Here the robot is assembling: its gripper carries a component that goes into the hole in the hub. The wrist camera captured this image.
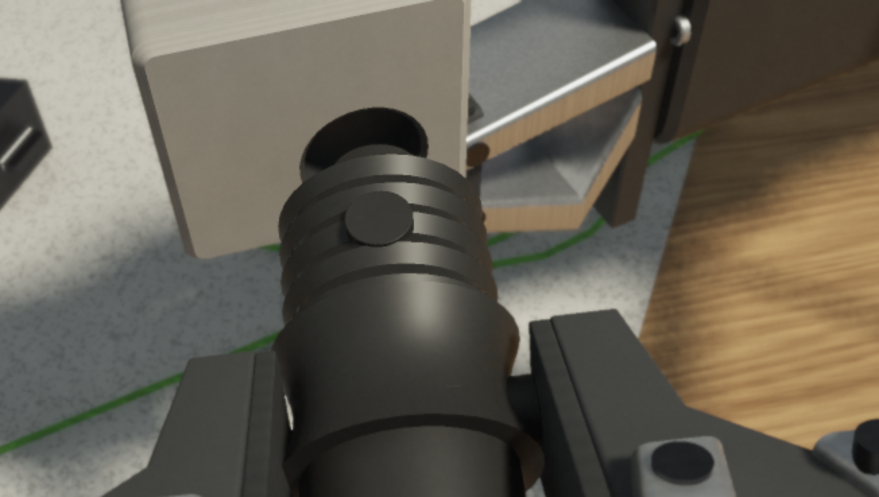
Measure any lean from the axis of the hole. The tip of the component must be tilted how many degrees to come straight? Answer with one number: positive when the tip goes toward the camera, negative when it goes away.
-2°
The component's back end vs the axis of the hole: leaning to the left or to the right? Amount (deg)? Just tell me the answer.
left, 10°
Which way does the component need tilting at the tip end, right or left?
Left
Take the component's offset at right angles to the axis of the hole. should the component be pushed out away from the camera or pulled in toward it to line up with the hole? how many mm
pushed out away from the camera, 7 mm
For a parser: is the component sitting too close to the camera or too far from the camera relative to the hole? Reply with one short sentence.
It is too close to the camera.
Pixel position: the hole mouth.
(364, 160)
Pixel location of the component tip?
(375, 175)
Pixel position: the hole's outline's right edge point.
(421, 138)
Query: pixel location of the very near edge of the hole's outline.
(348, 117)
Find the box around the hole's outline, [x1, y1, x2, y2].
[305, 112, 422, 203]
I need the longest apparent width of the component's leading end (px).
89 px
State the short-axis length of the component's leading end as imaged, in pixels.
59 px
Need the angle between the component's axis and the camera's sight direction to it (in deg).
48°
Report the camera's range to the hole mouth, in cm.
13.7 cm
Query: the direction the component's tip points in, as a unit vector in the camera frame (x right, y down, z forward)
[-0.08, -0.83, 0.55]
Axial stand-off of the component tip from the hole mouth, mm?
10 mm
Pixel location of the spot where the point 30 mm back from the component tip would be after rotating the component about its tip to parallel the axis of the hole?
(450, 378)
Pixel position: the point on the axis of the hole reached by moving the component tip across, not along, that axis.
(385, 216)
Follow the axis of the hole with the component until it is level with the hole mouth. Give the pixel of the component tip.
(353, 119)
